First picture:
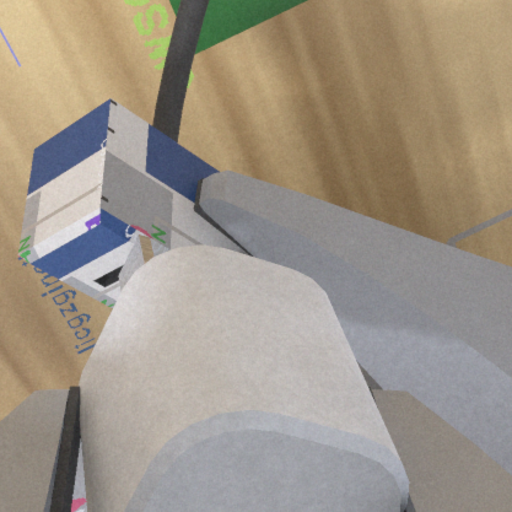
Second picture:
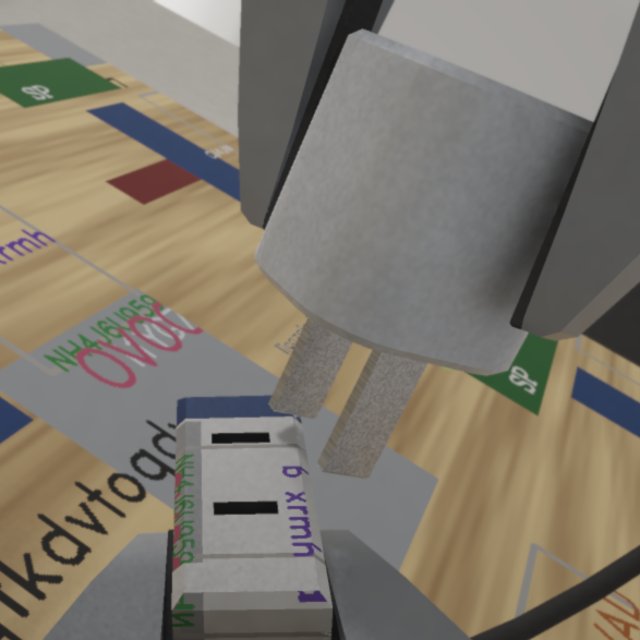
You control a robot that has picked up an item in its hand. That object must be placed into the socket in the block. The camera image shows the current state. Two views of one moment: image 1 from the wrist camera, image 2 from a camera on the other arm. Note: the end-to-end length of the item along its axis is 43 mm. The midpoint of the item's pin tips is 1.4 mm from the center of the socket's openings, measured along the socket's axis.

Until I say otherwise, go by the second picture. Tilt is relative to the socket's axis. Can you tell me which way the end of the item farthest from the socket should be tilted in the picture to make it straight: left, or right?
Left
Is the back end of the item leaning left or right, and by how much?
Right, 22.1°
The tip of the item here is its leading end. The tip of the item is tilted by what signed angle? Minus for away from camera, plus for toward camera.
+11.8°
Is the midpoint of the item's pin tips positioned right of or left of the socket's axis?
Right
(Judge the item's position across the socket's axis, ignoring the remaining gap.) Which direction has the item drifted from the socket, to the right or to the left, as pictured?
It has drifted to the right.
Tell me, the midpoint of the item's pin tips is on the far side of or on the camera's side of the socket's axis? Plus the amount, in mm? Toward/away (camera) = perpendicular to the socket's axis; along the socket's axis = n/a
4.2 mm to the far side
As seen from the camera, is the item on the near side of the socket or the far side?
far
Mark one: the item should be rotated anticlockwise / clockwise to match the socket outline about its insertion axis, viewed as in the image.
clockwise
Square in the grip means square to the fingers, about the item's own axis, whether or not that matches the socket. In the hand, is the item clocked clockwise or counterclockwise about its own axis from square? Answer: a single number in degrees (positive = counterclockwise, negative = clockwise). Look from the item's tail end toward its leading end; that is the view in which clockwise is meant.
-24.5
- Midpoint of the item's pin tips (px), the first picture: [181, 269]
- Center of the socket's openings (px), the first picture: [153, 294]
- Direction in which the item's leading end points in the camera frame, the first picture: [-0.09, -0.46, 0.88]
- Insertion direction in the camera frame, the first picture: [0.07, -0.77, 0.63]
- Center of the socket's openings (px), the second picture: [243, 471]
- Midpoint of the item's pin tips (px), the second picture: [315, 441]
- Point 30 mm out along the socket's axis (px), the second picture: [242, 227]
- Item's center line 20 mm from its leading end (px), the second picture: [390, 287]
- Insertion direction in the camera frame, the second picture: [0.04, 0.87, 0.49]
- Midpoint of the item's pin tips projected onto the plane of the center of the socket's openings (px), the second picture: [314, 451]
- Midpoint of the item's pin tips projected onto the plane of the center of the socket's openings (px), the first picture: [181, 260]
